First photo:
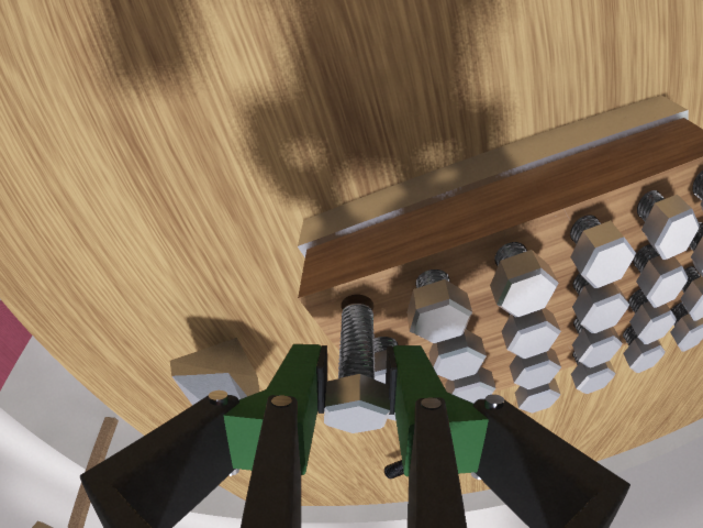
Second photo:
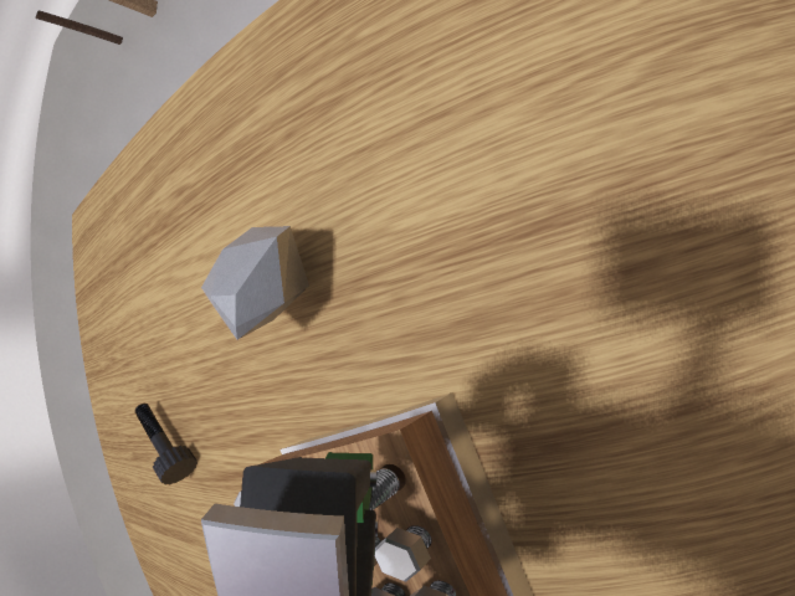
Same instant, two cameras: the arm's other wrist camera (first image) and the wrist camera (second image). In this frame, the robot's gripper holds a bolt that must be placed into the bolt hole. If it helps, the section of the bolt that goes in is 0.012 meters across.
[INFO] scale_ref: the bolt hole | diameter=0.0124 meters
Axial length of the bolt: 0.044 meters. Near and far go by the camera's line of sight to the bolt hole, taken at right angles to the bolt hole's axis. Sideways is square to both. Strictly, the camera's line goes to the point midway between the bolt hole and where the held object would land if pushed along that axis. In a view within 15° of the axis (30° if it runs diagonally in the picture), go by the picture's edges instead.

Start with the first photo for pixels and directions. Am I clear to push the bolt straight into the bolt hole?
Yes. It's lined up and straight, so slide it straight in.
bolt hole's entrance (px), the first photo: x=357, y=306
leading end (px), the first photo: x=357, y=313
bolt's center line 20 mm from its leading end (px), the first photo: x=356, y=357
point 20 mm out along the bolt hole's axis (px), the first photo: x=356, y=348
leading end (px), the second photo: x=387, y=481
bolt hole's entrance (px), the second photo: x=392, y=477
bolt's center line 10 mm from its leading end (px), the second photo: x=374, y=490
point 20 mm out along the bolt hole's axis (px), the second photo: x=365, y=496
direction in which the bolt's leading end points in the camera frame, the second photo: [0.49, 0.00, 0.87]
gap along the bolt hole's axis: 3.8 mm
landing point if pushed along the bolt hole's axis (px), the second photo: x=392, y=477
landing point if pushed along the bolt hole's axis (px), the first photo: x=357, y=306
